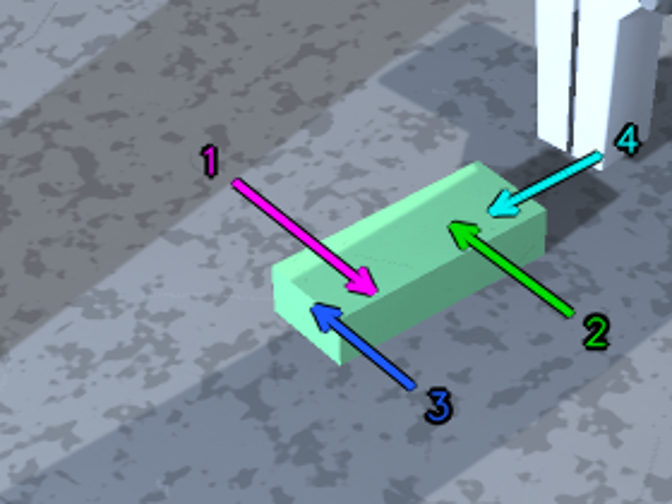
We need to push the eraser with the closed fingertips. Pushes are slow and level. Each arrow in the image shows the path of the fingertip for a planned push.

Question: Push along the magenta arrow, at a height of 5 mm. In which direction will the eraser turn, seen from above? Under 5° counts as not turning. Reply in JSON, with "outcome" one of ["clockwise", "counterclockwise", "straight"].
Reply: {"outcome": "counterclockwise"}
